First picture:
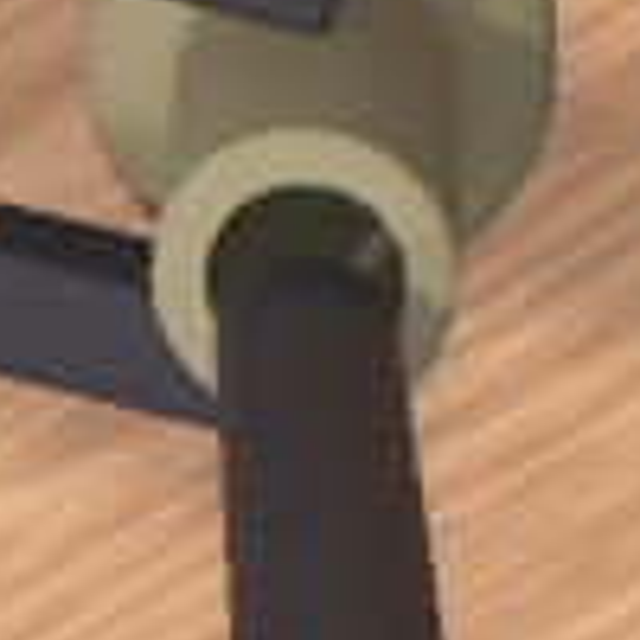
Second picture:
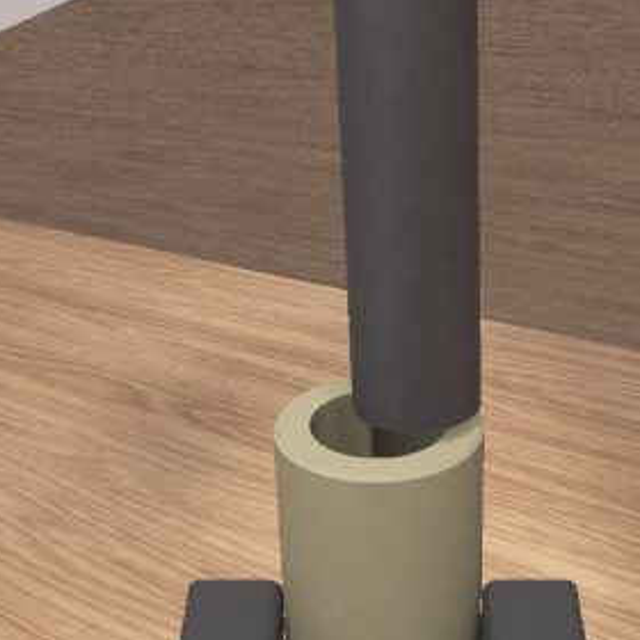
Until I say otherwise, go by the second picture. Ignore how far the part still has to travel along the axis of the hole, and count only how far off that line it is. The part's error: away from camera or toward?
Away from the camera.
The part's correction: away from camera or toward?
Toward the camera.
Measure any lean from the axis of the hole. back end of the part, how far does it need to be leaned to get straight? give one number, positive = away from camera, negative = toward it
-3°
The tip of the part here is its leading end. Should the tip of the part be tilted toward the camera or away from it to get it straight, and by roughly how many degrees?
Away from the camera, 3°
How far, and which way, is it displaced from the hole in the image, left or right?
3 mm right
